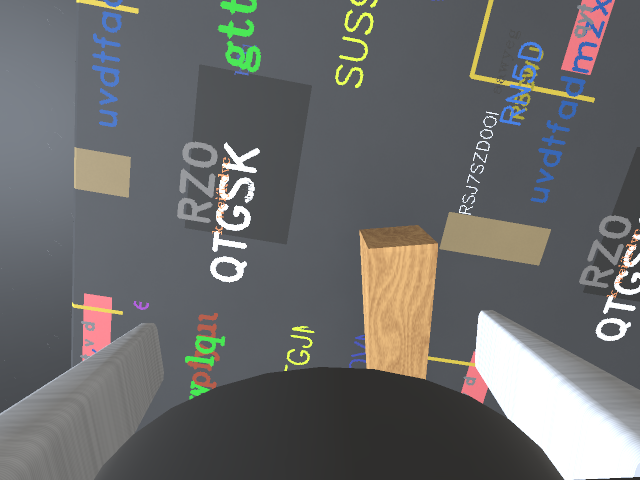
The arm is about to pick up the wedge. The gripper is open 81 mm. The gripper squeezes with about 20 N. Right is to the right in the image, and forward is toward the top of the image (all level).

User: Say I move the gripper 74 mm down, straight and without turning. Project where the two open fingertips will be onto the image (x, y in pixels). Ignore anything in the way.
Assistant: (221, 259) and (409, 252)

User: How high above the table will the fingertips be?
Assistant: 23 mm

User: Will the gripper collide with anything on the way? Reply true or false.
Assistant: true

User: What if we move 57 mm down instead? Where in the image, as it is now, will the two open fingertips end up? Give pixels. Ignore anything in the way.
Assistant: (213, 273) and (420, 265)

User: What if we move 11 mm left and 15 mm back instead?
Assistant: (126, 402) and (431, 390)

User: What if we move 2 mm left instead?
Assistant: (153, 350) and (469, 338)
